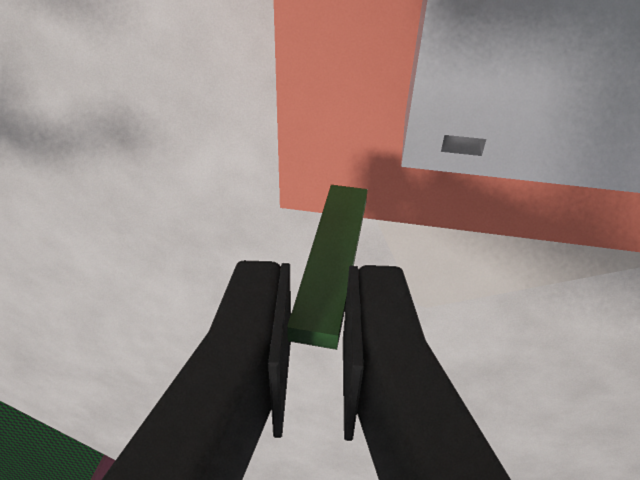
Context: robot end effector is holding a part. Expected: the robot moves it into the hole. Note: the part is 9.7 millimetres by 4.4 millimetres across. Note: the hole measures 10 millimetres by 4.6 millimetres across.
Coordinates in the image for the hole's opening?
x=463, y=145

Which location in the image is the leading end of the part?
x=348, y=193

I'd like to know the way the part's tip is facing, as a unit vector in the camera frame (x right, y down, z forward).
[0.19, -0.64, 0.74]

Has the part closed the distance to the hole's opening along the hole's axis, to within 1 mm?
No

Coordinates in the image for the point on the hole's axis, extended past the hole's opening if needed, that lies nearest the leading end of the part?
x=464, y=153

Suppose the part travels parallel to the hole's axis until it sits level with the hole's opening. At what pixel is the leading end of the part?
x=350, y=185

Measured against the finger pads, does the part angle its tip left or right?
Right

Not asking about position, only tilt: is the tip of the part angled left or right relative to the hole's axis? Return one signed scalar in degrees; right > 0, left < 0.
1

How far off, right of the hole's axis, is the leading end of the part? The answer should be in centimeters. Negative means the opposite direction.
-2.8

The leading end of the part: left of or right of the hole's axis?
Left

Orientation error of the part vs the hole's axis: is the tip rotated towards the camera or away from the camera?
Towards

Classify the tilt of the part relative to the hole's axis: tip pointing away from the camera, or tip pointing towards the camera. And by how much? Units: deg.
Towards, 2°

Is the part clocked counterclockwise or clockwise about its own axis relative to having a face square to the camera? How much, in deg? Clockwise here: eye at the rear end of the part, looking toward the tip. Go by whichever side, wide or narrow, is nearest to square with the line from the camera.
Counterclockwise, 8°

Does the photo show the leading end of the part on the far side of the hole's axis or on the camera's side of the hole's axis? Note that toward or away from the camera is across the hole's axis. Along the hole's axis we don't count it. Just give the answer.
Far side

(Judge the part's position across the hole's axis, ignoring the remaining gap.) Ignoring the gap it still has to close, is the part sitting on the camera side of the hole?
No

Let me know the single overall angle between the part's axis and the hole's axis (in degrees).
2°
